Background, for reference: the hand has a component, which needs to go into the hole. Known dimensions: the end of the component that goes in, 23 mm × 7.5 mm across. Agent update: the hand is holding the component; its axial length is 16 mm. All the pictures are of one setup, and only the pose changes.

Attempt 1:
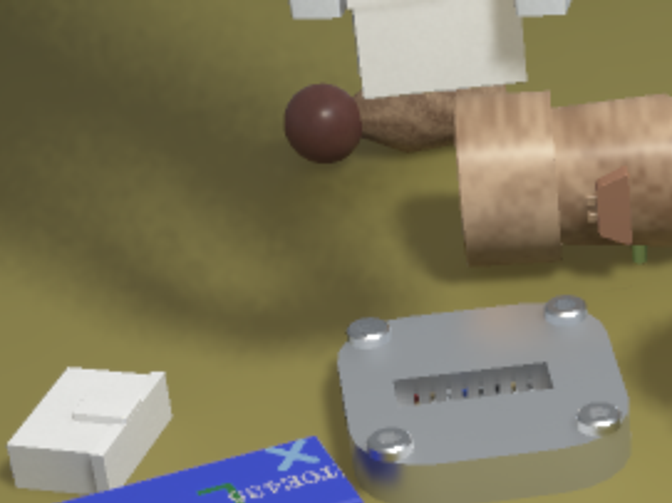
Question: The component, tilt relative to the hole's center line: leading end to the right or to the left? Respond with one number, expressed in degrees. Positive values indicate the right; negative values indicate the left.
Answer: 0.2
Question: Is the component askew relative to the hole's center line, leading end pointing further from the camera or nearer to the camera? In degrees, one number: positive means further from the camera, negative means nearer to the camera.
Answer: 0.0
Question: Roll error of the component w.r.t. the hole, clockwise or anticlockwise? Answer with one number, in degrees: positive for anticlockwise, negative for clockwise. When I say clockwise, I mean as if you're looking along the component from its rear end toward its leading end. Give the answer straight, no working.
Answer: 0.0
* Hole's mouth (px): [473, 384]
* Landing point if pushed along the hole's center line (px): [473, 385]

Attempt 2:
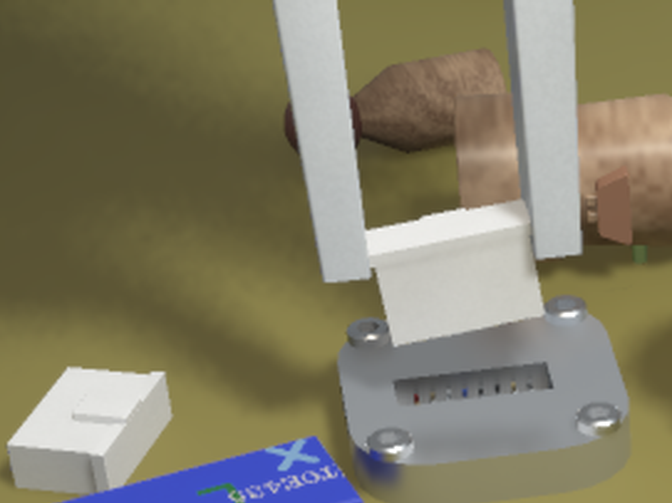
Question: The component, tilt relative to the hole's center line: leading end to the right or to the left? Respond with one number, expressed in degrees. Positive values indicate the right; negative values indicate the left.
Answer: 5.7
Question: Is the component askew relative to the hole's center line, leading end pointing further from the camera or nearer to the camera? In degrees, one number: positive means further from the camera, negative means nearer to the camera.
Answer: 0.1
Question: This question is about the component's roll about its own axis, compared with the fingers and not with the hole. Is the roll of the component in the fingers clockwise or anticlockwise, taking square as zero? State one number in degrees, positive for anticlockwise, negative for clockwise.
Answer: 0.0
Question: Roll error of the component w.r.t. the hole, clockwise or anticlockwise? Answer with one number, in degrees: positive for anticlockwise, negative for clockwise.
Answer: 0.2
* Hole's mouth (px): [473, 384]
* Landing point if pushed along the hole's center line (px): [473, 384]
